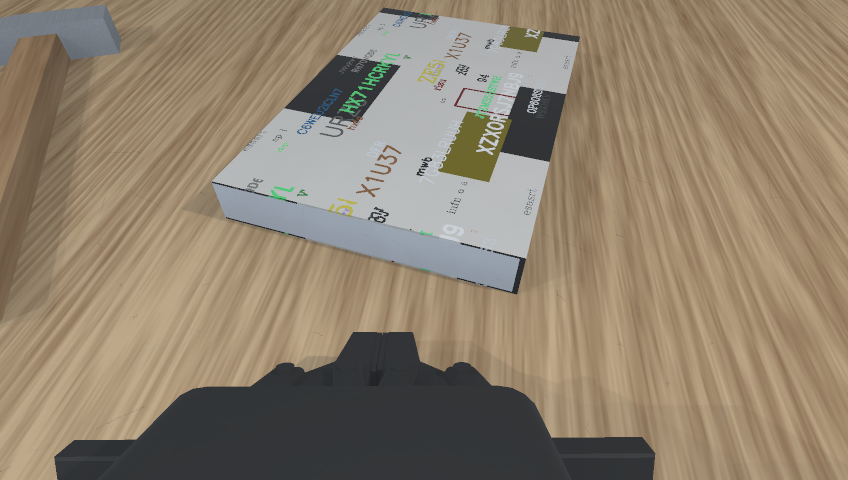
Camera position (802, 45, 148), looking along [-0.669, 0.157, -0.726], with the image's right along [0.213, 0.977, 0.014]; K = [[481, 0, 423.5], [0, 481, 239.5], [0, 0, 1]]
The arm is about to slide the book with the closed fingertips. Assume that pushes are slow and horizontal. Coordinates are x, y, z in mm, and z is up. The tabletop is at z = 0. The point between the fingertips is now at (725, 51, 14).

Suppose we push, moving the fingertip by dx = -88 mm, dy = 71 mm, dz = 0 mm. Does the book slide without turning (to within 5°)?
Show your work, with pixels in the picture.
The push goes from (383, 355) to (506, 158).
In the picture, it goes mostly up.
The center of mass is at (432, 112). Projected to the push's height, it's at (432, 106).
The push's line passes right of the center of mass.
Pushing up, right of the center of mass, turns it counterclockwise.
Answer: No
